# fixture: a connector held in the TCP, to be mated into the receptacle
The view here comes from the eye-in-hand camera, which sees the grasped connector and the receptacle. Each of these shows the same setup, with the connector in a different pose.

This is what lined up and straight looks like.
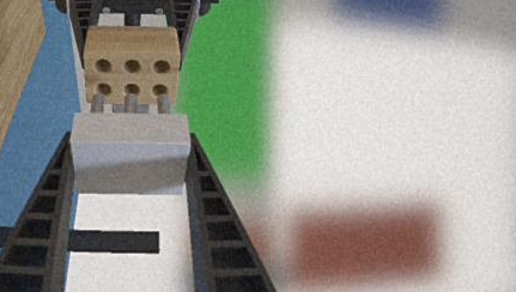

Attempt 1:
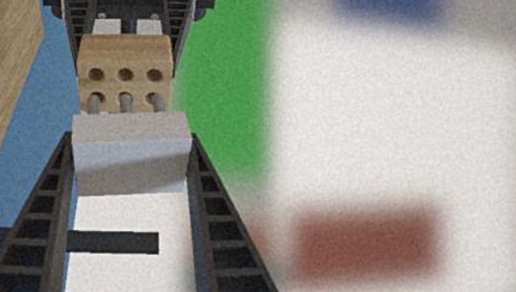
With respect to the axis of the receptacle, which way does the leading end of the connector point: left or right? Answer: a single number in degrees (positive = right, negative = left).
-4.9

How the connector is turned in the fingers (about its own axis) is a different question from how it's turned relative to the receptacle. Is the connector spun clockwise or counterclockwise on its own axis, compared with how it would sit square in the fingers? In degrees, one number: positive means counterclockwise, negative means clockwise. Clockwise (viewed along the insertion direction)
-0.6

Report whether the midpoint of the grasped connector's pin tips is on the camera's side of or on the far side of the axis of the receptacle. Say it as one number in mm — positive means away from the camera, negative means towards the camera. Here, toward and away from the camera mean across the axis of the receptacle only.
-3.0

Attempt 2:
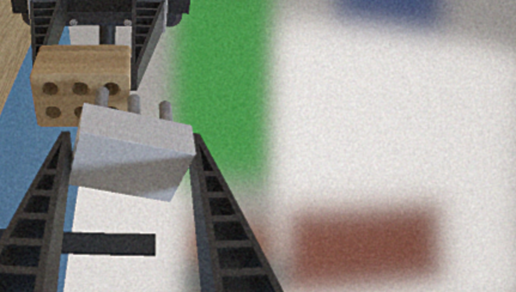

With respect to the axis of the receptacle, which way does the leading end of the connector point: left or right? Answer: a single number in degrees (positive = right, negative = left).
0.0

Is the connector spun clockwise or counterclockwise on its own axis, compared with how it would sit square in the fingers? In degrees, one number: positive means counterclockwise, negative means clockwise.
-14.1

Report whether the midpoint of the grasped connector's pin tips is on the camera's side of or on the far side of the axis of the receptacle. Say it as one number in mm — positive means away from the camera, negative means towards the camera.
-4.7

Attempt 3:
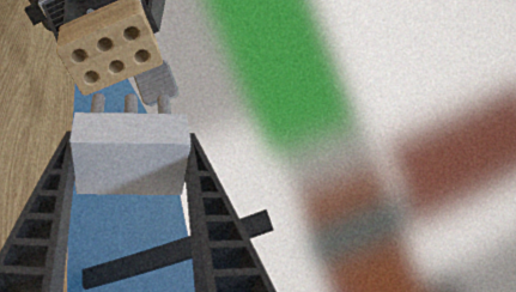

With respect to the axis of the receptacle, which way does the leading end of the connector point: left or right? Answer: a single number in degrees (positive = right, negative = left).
5.9

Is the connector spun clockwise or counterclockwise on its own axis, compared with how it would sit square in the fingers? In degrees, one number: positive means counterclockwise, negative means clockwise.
0.0

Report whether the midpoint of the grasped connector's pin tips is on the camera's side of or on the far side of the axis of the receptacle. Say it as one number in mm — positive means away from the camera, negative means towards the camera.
8.1
